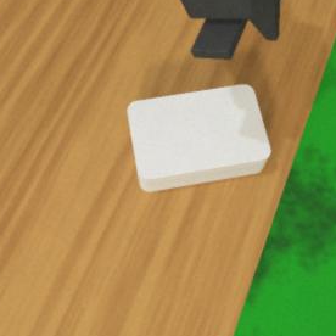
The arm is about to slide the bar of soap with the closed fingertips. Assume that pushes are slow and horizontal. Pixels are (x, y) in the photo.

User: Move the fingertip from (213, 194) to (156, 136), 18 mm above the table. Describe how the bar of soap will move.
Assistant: It slides, and turns clockwise by about 35° (seen from above).
